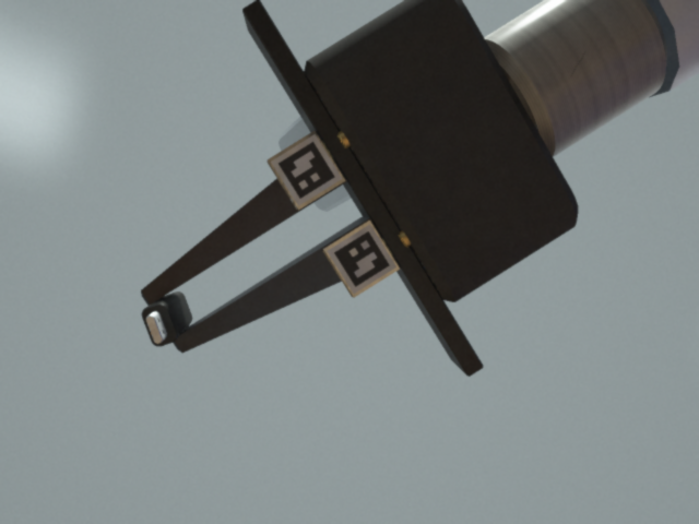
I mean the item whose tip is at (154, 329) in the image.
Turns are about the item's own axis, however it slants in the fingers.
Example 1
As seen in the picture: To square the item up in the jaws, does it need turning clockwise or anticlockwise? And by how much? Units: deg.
anticlockwise, 13 deg
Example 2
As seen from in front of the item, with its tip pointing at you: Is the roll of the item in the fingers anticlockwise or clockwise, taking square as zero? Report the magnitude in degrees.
clockwise, 13 deg
